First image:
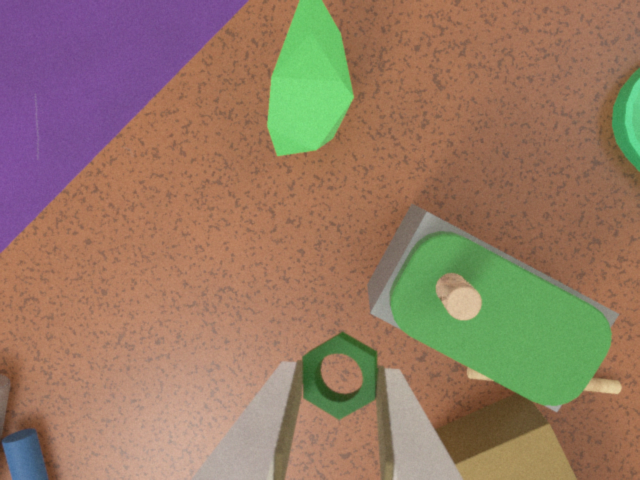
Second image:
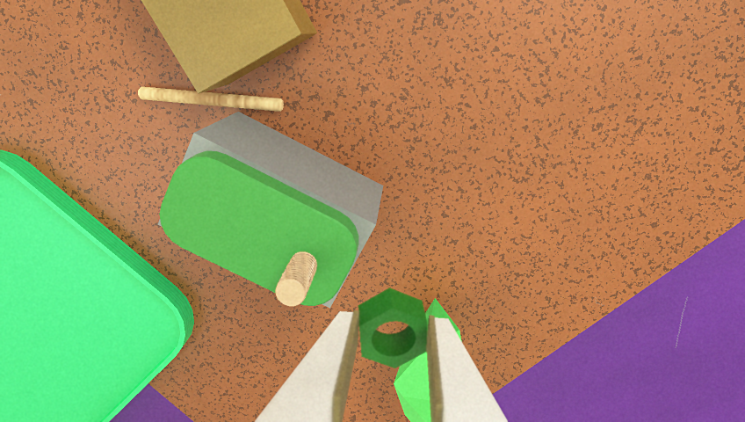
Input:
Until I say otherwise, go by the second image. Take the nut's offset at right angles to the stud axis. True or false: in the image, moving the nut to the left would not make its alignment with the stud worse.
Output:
True
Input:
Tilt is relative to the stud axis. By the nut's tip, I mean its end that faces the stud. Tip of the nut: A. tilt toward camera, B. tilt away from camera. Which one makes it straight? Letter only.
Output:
B
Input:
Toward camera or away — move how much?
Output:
18.4 mm away from the camera.
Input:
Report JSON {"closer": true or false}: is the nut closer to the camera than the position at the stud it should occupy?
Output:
{"closer": true}
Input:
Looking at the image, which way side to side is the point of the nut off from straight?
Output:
Left
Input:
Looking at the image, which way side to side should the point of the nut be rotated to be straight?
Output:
Right
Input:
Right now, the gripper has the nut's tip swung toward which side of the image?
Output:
Left
